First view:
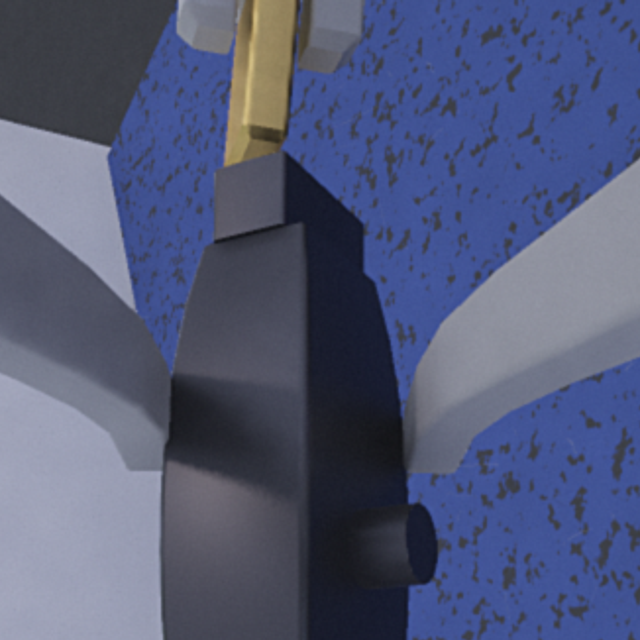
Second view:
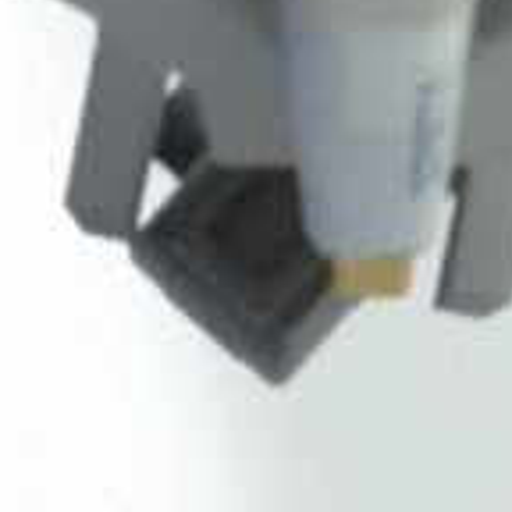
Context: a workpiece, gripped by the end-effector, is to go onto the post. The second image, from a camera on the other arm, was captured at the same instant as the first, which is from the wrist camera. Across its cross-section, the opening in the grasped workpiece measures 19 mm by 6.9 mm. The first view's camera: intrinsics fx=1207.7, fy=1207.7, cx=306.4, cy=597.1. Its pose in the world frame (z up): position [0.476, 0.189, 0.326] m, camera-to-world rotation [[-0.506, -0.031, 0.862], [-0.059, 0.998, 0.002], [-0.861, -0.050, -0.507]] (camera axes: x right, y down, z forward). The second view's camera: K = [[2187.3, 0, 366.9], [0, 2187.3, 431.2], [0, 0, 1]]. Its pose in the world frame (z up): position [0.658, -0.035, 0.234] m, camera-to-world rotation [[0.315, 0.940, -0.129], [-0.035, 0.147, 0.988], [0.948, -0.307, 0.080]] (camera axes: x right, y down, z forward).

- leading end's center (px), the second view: (308,175)
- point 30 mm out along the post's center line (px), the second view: (372,269)
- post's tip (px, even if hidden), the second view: (372,189)
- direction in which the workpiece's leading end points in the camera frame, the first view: [0.00, -0.99, 0.15]
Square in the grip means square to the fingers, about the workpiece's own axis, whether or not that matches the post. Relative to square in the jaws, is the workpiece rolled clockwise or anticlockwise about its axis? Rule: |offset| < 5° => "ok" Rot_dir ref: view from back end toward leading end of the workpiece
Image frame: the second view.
anticlockwise
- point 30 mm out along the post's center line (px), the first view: (232,389)
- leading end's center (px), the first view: (292,197)
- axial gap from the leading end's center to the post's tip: 4.5 mm
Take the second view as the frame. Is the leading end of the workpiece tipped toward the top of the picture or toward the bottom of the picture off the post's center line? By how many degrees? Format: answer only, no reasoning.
down, 9°
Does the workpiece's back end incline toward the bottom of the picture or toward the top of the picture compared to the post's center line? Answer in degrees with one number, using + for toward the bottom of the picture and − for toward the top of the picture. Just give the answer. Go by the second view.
-9
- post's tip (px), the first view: (253,162)
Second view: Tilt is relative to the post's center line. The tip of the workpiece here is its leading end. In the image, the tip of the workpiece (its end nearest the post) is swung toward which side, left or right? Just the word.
right
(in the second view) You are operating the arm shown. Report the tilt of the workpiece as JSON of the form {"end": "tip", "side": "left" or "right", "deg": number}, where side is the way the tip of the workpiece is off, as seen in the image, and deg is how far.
{"end": "tip", "side": "right", "deg": 3}
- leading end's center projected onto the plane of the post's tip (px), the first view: (295,162)
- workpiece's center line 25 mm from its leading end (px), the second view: (300,202)
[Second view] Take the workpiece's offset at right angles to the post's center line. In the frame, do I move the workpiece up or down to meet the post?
down
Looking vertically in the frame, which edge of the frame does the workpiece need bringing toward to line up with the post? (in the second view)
The bottom edge
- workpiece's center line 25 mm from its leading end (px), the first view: (291,381)
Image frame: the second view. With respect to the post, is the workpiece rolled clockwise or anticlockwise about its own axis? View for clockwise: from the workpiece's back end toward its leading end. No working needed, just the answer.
anticlockwise
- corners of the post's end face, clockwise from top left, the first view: (249,138), (278,143), (257,184), (231,180)
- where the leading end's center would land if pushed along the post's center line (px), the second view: (306,160)
